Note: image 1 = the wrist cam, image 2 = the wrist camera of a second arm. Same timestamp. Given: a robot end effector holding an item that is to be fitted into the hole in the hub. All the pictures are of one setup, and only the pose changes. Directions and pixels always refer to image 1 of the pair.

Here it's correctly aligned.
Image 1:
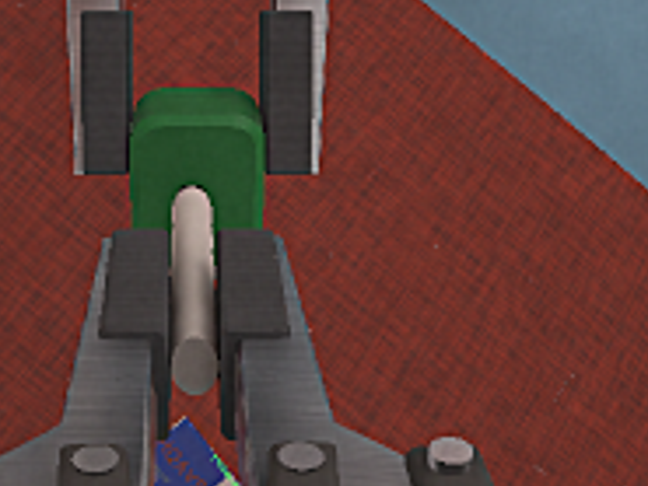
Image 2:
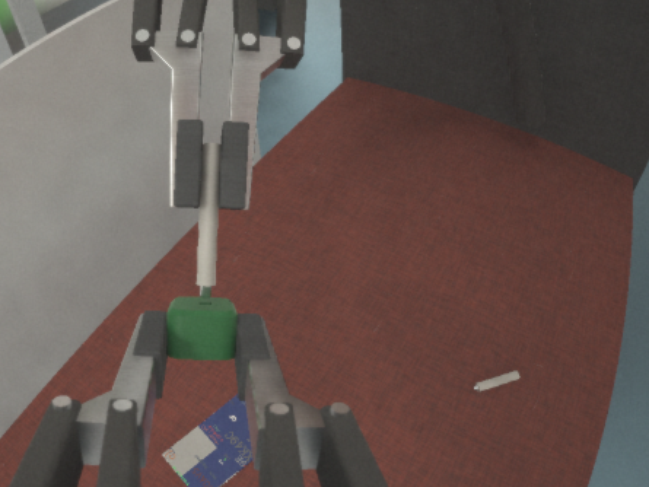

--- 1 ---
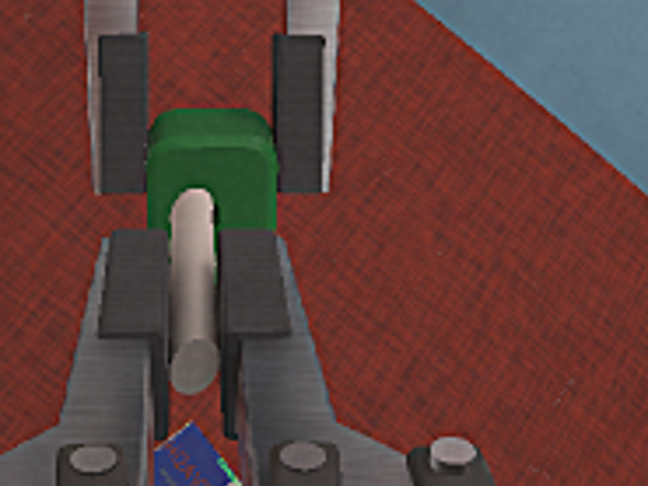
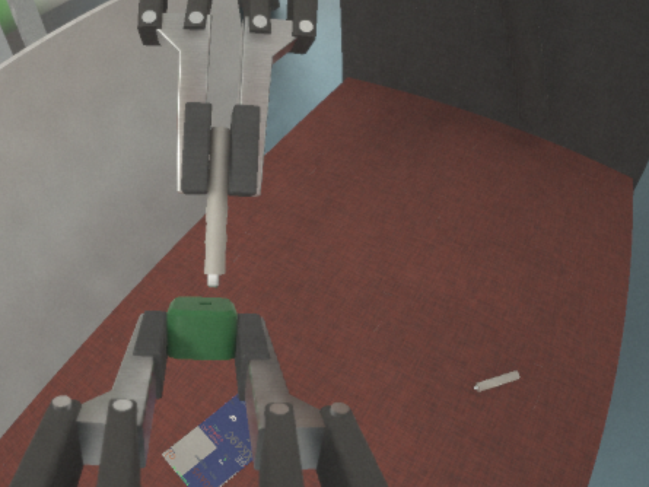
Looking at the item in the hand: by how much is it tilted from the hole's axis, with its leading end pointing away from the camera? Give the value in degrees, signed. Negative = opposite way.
0
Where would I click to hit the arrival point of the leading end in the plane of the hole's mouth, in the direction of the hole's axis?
[191, 187]
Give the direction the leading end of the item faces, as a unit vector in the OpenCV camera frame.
[-0.09, -0.39, 0.92]
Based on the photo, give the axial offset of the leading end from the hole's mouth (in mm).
7

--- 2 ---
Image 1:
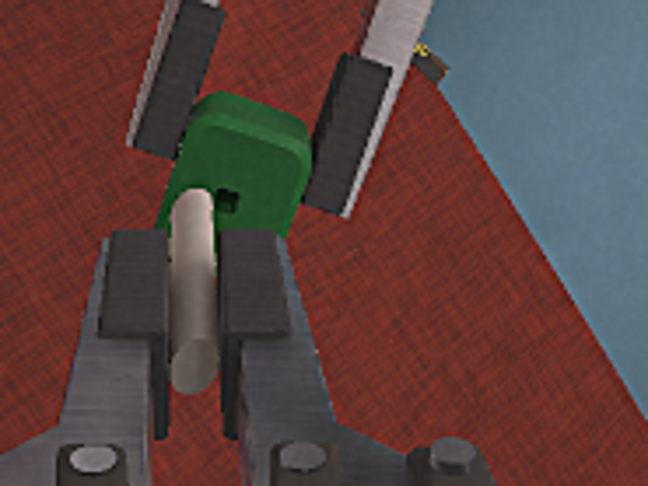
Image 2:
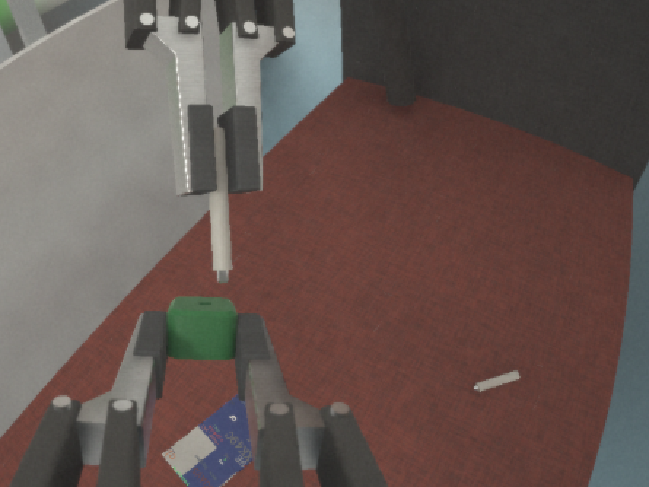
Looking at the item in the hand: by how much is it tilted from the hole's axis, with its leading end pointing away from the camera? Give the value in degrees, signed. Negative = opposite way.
-2
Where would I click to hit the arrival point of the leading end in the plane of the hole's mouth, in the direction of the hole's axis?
[195, 187]
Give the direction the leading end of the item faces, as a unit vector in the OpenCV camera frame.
[-0.09, -0.39, 0.92]
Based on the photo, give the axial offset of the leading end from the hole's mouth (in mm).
8

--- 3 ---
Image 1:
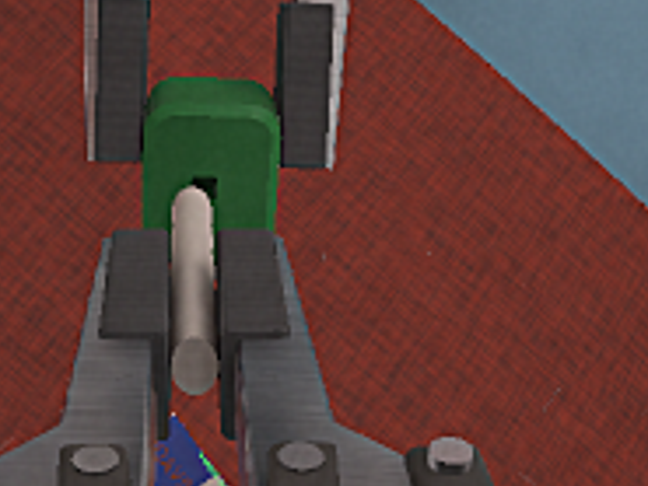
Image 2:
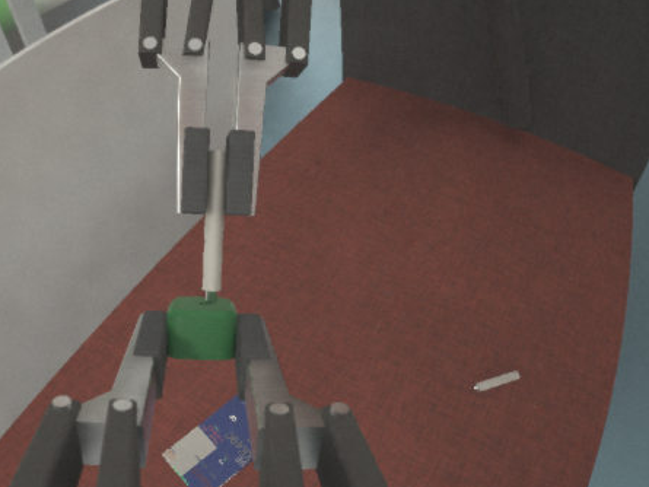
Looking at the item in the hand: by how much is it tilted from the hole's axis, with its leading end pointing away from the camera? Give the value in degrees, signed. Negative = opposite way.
0
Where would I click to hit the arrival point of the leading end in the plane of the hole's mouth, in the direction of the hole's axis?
[191, 202]
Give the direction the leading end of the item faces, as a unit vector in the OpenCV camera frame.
[-0.09, -0.39, 0.92]
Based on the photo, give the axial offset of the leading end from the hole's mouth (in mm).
0

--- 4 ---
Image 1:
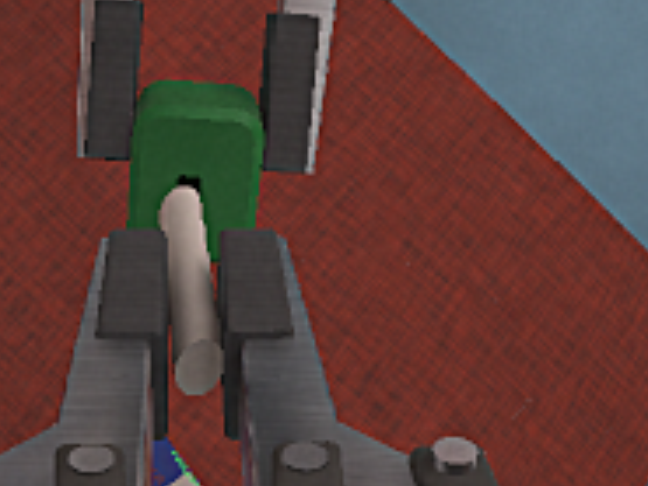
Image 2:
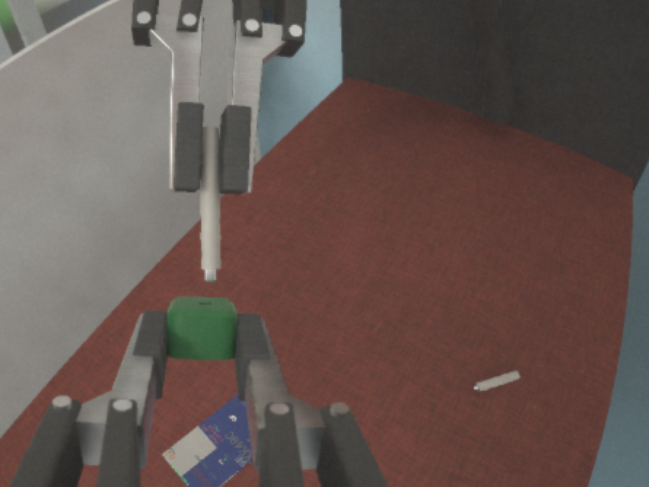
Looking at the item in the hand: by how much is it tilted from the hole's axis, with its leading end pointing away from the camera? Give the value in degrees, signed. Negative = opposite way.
-1
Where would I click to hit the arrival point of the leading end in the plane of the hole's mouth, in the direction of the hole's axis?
[178, 183]
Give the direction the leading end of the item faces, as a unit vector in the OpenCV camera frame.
[-0.14, -0.40, 0.90]
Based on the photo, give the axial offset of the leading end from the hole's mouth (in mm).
8
